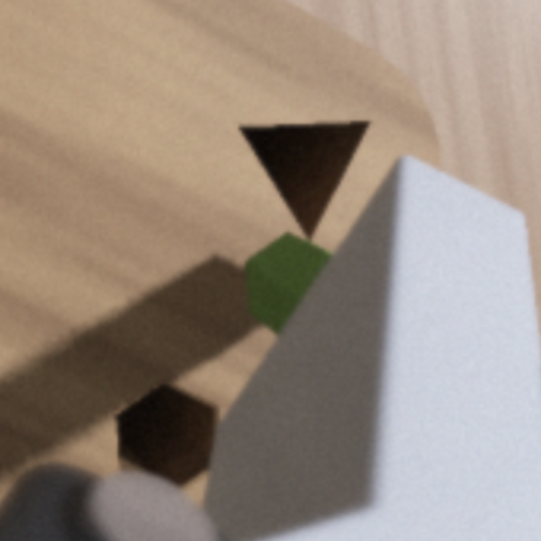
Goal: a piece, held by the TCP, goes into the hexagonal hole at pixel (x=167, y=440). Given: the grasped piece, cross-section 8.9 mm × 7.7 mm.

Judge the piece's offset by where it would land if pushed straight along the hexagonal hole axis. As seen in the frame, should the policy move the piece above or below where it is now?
Below

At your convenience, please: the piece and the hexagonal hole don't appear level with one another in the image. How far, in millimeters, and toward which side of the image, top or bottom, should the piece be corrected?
Toward the bottom, 14.7 mm

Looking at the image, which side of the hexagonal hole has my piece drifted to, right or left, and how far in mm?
Right, 9.6 mm

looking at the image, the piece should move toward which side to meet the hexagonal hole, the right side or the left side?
the left side

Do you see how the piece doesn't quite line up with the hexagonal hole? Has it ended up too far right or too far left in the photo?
It's ended up too far right.
